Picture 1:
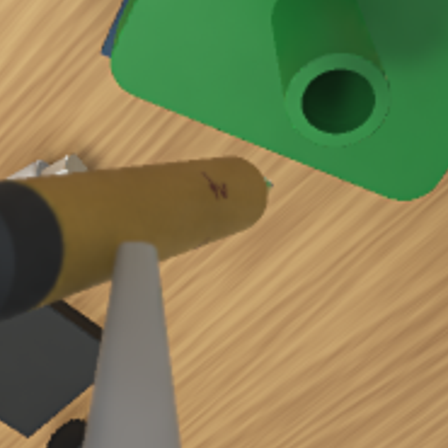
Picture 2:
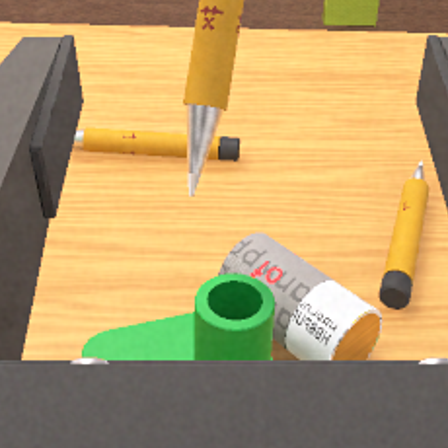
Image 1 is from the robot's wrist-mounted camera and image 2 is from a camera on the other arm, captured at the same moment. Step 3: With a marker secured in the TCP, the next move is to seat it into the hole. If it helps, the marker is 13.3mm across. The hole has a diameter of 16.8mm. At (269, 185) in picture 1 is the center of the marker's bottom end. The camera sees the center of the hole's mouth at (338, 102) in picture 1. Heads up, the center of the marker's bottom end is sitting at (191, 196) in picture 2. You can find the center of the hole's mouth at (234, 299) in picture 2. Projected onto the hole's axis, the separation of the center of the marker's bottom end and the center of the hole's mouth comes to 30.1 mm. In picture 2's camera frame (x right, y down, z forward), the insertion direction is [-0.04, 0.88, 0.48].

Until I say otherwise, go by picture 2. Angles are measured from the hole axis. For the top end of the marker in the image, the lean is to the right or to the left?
right
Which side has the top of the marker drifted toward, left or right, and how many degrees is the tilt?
Right, 7°
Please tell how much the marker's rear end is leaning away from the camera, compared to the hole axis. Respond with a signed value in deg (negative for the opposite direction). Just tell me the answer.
34
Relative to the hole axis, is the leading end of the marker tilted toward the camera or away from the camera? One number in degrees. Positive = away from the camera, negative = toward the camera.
-34
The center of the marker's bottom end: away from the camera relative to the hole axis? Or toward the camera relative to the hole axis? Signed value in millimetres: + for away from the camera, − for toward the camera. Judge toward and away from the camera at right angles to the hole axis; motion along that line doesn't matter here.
11
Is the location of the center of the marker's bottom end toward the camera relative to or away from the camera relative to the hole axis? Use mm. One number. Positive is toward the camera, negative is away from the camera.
-11
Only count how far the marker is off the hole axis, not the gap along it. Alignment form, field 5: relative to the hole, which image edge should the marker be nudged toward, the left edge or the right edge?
Right edge
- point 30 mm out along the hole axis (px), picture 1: (357, 172)
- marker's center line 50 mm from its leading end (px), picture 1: (185, 205)
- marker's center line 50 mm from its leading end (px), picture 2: (217, 30)
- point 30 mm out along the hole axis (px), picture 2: (238, 220)
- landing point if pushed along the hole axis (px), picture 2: (190, 274)
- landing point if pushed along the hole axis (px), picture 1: (261, 113)
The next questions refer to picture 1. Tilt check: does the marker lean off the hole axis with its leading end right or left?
right
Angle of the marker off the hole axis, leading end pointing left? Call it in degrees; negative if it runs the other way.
-13
